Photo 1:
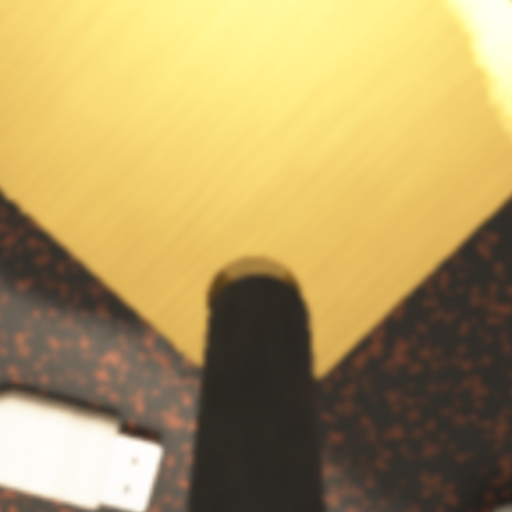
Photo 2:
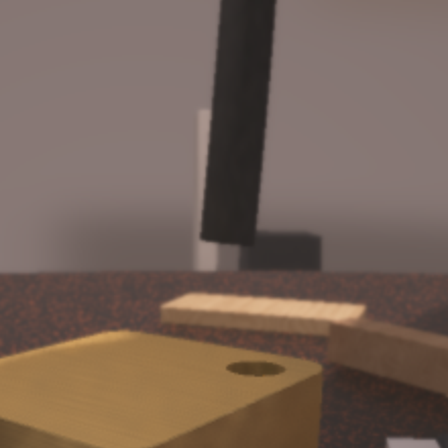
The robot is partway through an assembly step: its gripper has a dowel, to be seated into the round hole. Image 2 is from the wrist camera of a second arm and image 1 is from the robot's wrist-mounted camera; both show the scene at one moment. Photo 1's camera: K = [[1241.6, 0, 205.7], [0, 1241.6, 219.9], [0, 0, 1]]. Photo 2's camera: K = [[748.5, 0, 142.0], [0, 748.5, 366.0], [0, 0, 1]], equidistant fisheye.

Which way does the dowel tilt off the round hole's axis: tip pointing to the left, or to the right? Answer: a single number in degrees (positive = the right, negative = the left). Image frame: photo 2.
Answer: -5

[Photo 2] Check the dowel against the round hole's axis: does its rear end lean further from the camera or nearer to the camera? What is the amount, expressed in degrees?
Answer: further, 1 degree

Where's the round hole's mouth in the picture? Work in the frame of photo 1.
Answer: (254, 301)

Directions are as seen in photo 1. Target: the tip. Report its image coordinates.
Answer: (258, 321)

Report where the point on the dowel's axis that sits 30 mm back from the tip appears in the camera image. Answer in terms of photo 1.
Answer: (257, 450)

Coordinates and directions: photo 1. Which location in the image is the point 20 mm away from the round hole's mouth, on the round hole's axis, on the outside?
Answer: (252, 351)

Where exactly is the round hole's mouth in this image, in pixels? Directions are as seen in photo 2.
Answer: (255, 368)

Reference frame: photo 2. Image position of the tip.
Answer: (227, 242)

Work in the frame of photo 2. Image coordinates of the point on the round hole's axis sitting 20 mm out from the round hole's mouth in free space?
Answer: (258, 282)

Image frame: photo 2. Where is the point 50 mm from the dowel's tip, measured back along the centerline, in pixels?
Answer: (246, 22)

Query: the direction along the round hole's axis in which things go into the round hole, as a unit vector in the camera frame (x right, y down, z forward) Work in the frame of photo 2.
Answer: [0.00, 0.97, 0.25]

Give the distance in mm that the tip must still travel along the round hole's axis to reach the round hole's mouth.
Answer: 28.8 mm

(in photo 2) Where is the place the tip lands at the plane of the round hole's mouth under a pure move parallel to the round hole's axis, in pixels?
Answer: (224, 368)

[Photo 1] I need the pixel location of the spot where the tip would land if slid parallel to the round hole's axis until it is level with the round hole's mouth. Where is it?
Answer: (260, 254)
